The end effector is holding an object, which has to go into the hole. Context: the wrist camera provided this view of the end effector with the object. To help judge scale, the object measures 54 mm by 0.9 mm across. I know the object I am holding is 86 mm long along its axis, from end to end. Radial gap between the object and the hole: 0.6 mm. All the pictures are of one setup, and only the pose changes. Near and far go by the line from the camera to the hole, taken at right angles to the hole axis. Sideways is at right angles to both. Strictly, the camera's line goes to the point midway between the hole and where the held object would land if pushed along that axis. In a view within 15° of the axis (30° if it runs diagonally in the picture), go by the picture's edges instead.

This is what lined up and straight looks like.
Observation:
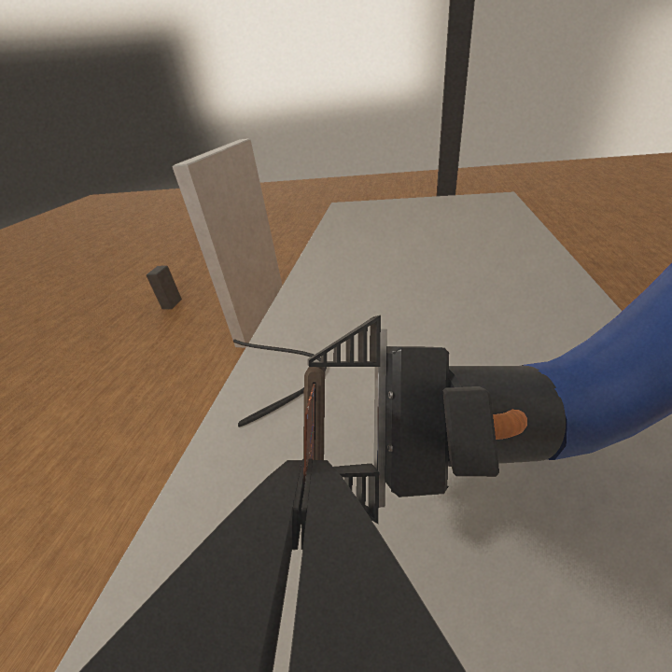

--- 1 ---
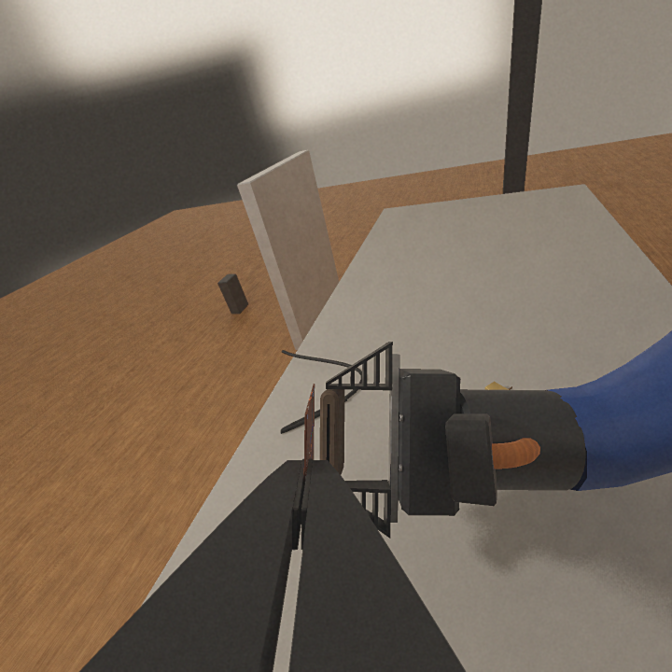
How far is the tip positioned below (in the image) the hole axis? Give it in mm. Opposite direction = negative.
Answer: -17.8
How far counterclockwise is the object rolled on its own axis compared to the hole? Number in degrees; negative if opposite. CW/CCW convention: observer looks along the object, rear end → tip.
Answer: 0
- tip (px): [313, 427]

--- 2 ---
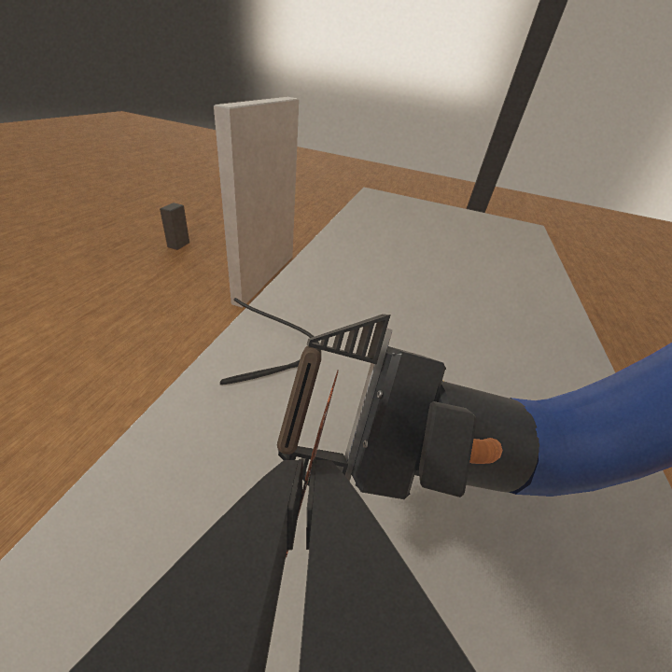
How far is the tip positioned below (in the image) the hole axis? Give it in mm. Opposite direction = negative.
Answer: +2.5
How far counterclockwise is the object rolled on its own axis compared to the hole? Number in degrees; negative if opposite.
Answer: +1
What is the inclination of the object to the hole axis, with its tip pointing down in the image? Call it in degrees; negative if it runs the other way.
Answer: -5
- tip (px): [327, 411]

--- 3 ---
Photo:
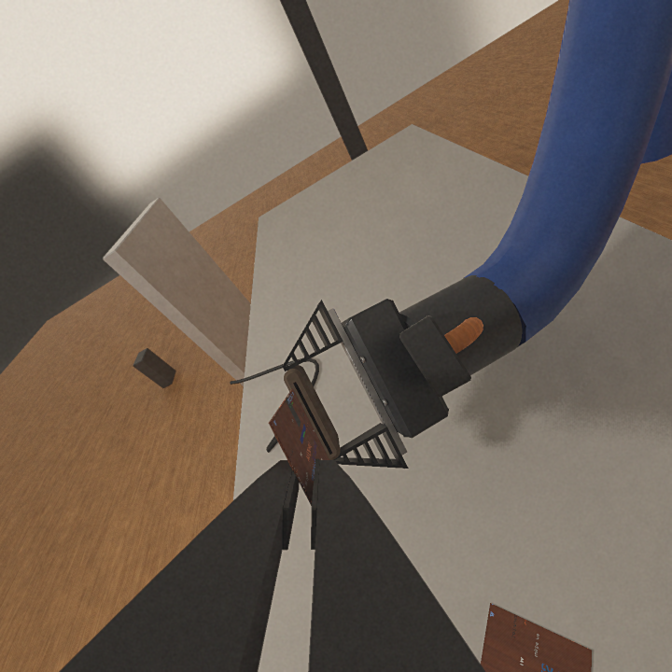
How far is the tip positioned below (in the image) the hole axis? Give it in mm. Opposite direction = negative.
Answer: +0.3
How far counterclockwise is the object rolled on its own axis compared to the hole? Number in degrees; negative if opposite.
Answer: 0
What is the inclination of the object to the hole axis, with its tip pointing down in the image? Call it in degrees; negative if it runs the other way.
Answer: 0
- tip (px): [312, 427]

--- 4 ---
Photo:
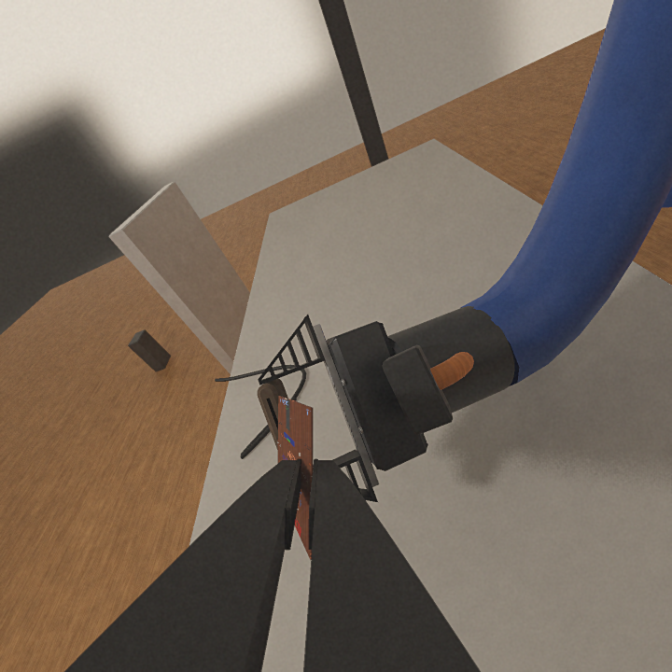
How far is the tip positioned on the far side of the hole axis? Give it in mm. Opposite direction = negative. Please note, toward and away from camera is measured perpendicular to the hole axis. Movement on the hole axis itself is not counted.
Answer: -1.9
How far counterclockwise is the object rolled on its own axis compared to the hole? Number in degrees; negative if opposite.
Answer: -21
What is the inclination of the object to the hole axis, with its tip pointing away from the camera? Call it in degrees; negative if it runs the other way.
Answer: +12
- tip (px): [278, 440]

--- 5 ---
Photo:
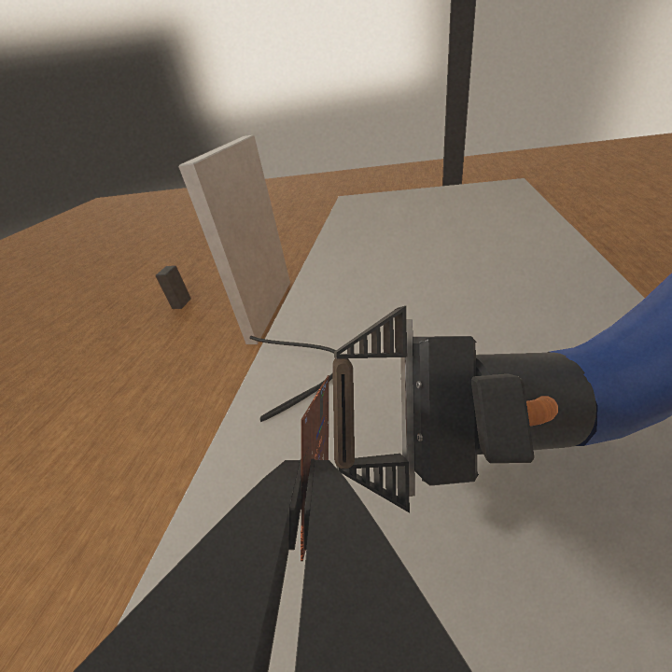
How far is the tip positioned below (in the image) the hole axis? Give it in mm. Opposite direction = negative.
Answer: -0.9
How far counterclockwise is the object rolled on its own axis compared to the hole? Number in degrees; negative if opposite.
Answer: -2
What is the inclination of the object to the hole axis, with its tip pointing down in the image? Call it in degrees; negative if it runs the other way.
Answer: -4
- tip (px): [328, 418]

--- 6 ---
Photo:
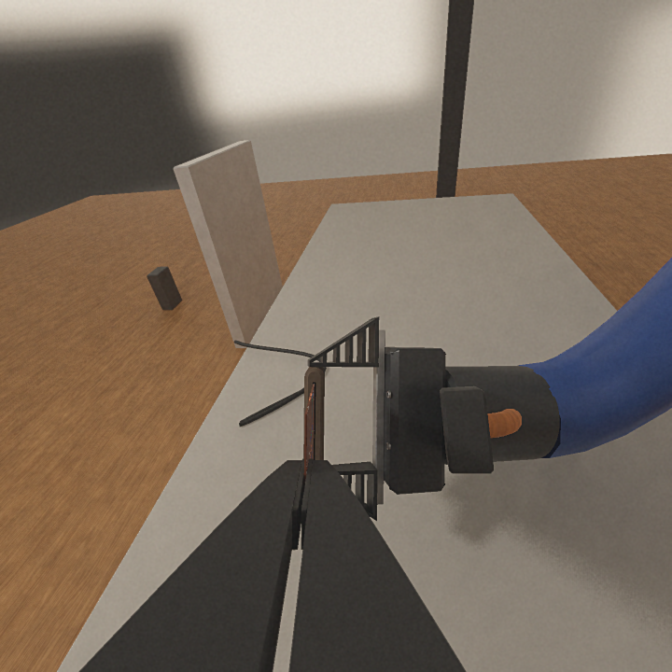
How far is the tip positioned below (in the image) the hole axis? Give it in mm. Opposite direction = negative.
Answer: -0.4
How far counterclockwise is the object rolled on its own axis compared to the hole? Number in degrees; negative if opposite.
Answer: 0
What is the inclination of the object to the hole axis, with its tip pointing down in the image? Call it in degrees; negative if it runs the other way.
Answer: 0
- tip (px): [313, 427]
